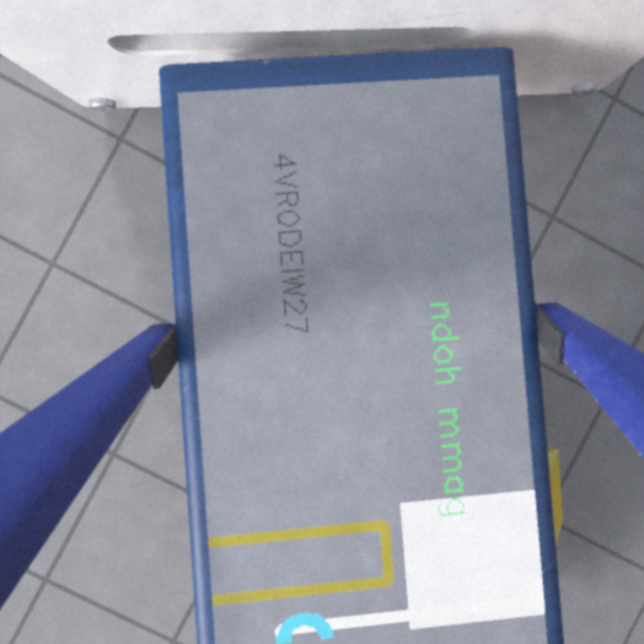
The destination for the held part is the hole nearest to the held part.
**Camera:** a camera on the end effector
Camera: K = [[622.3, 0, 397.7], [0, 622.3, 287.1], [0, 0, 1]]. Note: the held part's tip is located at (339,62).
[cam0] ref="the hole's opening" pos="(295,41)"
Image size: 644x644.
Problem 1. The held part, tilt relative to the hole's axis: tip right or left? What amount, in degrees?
1° left
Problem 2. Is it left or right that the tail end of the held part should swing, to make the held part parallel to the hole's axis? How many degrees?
1° left
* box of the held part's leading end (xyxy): [158, 46, 509, 78]
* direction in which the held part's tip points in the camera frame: [-0.08, -1.00, 0.03]
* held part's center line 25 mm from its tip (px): (350,205)
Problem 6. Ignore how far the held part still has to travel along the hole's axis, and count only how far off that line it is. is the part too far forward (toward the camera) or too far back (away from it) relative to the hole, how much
too far forward, 1.9 mm
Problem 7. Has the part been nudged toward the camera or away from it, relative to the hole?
Toward it
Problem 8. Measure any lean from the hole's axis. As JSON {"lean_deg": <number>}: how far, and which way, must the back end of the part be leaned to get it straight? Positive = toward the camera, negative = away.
{"lean_deg": -3}
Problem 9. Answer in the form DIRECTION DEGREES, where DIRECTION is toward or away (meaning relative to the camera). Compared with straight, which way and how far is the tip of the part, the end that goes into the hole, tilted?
away 3
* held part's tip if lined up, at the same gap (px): (296,67)
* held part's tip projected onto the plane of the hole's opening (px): (338,36)
